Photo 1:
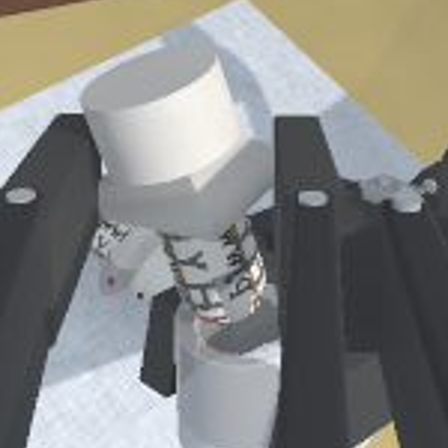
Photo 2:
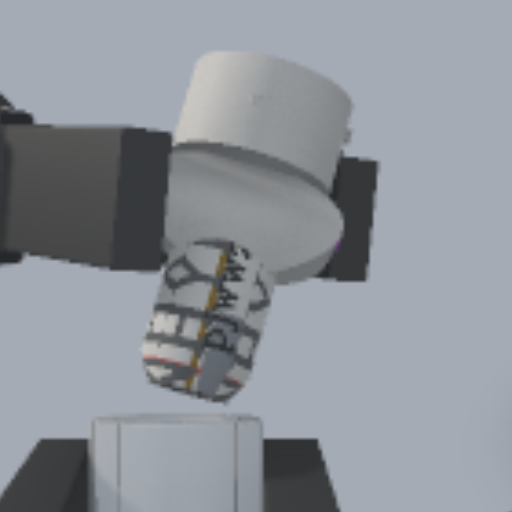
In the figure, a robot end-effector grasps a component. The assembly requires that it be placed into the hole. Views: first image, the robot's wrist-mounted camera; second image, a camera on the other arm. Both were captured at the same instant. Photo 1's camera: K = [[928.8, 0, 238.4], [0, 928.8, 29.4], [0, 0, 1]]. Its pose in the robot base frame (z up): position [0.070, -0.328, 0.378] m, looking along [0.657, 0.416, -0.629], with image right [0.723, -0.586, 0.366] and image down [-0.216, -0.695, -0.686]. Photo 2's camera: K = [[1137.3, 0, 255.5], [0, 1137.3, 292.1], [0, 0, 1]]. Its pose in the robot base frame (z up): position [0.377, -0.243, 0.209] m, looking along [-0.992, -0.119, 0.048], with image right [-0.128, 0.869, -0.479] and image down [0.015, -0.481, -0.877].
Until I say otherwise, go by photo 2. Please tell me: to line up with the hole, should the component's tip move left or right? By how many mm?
Left, 1.7 mm
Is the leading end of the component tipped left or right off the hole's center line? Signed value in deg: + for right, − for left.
-16
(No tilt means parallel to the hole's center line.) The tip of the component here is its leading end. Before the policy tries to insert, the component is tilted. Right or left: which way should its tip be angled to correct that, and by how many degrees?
Right, 16 degrees
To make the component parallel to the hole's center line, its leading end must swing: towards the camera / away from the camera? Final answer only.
Away
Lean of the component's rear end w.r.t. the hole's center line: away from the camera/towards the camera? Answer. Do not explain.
Away
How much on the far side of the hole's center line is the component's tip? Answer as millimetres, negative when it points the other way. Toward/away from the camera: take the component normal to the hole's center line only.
+1.3
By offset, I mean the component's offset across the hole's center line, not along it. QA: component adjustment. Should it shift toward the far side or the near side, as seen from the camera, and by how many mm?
Near side, 1.3 mm
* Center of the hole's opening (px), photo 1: [239, 319]
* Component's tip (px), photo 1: [230, 303]
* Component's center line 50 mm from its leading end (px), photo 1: [157, 101]
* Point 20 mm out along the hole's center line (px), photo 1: [240, 243]
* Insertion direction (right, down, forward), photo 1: [0.00, 0.92, 0.39]
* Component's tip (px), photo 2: [187, 391]
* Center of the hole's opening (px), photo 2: [177, 418]
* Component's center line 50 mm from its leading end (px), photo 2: [265, 118]
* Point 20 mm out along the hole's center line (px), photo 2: [177, 299]
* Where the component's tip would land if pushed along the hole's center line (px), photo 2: [187, 418]
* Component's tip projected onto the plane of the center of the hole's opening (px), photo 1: [230, 319]
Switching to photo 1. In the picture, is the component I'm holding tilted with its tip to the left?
No
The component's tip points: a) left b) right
b
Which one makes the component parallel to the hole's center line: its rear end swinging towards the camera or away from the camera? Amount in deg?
Towards, 4°
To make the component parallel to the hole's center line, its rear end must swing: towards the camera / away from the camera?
Towards
